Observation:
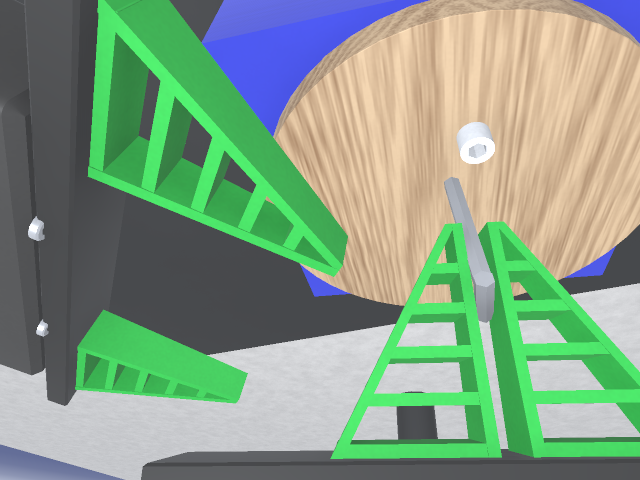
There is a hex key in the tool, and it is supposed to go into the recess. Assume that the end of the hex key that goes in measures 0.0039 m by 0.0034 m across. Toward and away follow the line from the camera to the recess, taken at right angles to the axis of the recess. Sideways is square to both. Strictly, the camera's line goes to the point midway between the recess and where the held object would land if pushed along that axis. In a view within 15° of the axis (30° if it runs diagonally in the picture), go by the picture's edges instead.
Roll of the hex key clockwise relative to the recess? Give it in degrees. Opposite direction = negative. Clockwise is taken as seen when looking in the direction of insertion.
-2

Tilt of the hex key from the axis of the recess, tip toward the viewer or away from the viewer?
Away

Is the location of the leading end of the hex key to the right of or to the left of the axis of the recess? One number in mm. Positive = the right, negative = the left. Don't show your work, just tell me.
-7.1

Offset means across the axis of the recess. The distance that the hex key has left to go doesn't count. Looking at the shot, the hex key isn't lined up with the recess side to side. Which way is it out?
Left

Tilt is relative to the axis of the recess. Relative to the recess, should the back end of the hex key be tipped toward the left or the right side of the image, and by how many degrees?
Toward the left side, 4 degrees

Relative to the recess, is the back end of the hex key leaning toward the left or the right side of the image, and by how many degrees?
Toward the right side, 4 degrees

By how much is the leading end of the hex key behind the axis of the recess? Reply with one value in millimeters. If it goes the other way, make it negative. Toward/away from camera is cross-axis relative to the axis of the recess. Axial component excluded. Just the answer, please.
6.6

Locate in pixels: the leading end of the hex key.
(451, 182)

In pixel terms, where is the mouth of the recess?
(477, 150)

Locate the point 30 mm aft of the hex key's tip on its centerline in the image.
(483, 283)

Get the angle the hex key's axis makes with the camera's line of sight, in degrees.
42 degrees

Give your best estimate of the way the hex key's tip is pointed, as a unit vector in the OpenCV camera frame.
[0.01, -0.73, 0.68]

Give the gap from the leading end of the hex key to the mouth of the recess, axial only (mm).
0.7 mm

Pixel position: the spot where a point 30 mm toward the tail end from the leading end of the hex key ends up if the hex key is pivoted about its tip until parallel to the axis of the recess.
(472, 287)

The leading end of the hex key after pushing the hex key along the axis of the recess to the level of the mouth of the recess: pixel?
(450, 180)
